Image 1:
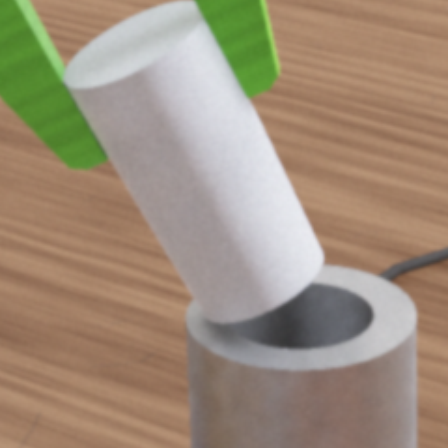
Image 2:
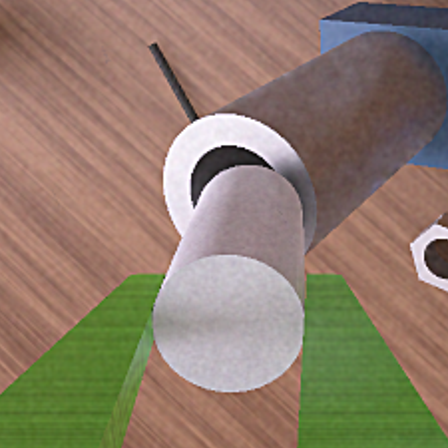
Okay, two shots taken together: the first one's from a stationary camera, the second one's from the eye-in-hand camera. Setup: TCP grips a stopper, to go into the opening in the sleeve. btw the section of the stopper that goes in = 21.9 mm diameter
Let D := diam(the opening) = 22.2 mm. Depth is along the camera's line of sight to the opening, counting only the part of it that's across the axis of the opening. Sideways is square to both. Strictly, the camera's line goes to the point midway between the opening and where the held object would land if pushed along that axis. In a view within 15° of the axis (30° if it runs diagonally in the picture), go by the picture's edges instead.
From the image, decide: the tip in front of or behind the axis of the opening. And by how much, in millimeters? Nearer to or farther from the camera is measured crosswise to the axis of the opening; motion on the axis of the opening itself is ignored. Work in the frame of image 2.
In front, 4.1 mm

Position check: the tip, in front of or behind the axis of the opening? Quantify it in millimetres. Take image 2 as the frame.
In front, 4.1 mm
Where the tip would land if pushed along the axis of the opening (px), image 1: [263, 314]
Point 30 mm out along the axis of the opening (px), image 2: [152, 258]
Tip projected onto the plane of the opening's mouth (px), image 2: [262, 204]
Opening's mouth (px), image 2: [237, 198]
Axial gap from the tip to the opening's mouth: 5.3 mm

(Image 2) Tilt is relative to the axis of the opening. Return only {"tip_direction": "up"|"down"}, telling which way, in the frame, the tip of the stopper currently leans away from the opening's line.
{"tip_direction": "up"}

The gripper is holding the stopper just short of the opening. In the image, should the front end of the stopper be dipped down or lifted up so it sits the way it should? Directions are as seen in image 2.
down
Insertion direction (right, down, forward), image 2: [0.41, -0.27, 0.87]

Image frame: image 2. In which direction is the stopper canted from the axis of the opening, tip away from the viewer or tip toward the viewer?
Away
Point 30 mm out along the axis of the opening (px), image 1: [296, 132]
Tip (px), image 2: [250, 214]
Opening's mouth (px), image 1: [300, 315]
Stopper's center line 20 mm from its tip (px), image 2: [241, 259]
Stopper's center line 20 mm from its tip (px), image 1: [203, 174]

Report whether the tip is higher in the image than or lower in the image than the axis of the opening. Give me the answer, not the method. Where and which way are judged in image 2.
Lower

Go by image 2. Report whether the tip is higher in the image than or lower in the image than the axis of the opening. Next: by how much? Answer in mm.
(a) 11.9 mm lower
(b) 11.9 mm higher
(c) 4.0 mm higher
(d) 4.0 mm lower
d
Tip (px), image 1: [262, 282]

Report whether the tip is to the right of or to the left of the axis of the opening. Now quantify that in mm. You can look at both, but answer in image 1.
Left, 5.6 mm

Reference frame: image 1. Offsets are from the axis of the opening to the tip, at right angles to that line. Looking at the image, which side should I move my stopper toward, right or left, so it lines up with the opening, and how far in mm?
Right, 5.6 mm
